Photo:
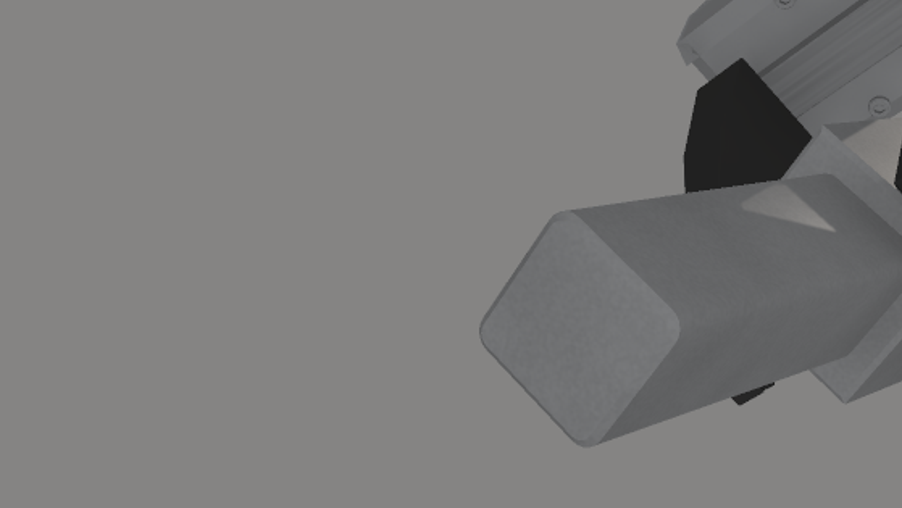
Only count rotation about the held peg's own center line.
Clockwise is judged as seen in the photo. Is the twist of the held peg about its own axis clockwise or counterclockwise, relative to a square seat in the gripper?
Counterclockwise
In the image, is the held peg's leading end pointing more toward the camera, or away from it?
Toward
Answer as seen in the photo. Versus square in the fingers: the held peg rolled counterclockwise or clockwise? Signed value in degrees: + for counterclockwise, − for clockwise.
19
